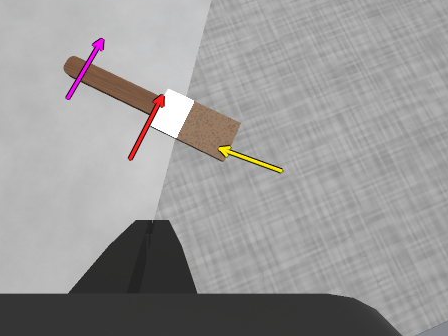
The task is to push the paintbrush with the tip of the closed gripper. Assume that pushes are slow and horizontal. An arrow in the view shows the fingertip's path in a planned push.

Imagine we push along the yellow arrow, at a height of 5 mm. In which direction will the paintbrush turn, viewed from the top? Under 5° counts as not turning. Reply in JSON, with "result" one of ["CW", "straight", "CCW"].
{"result": "straight"}
